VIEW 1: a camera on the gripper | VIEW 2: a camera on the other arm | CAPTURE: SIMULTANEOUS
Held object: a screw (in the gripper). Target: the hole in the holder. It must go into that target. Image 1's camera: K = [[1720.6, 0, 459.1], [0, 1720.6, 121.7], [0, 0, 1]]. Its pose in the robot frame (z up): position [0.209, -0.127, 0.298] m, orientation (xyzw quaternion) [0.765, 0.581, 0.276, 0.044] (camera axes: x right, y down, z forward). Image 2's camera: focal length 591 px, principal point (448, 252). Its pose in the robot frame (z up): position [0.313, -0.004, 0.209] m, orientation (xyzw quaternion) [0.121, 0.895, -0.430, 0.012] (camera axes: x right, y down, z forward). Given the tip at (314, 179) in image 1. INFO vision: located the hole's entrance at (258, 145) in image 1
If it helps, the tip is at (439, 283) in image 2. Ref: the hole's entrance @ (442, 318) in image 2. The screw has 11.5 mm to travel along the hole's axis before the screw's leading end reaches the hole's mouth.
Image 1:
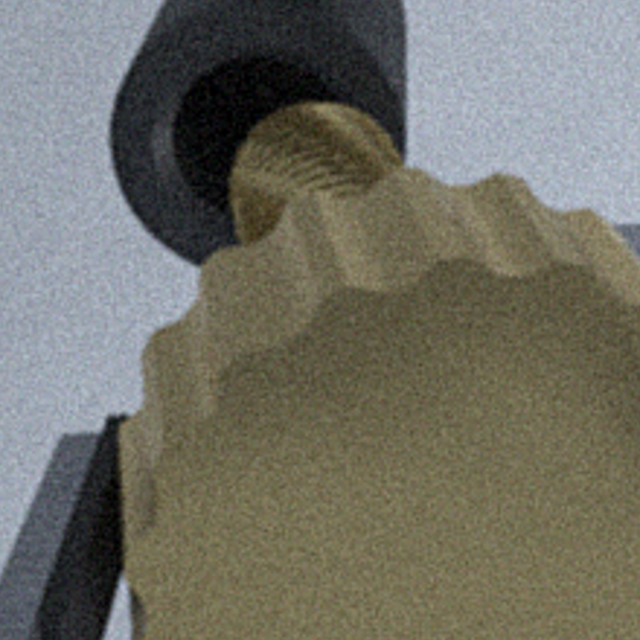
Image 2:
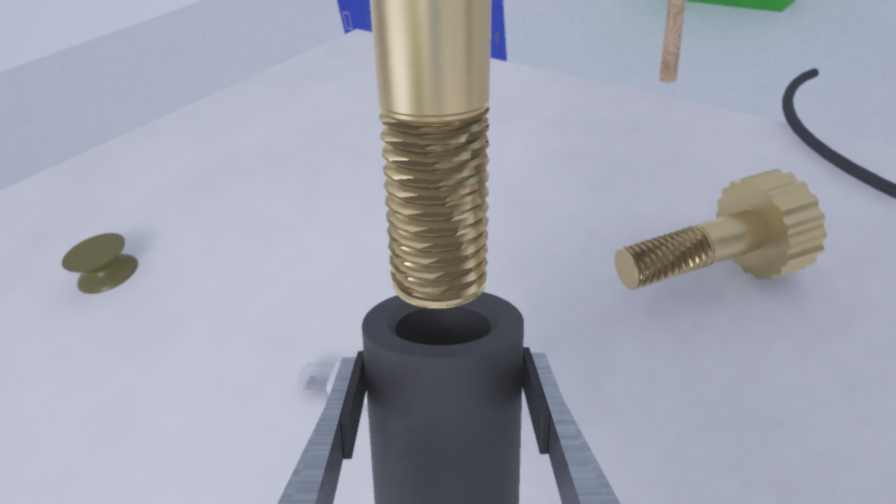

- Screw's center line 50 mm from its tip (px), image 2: (431, 26)

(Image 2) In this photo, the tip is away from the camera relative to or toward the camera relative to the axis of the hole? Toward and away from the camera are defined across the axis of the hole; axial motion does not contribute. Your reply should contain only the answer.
Toward

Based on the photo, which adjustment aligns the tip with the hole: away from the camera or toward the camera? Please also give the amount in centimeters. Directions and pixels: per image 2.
Away, 0.73 cm
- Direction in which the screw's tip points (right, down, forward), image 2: [0.02, 0.87, 0.50]
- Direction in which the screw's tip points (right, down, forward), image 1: [-0.21, -0.31, 0.93]

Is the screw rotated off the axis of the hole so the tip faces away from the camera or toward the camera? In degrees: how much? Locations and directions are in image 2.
Away, 10°

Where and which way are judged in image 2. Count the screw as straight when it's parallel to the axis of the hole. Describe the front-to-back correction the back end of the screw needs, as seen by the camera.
Leaning away from the camera
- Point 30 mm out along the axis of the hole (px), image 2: (439, 186)
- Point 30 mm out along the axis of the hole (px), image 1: (235, 240)
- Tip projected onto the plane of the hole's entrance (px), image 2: (440, 333)
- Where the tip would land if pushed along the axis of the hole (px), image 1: (319, 147)

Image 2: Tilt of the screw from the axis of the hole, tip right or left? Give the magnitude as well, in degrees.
0°

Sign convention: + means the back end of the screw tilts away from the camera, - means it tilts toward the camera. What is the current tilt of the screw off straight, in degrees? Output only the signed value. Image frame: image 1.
-2
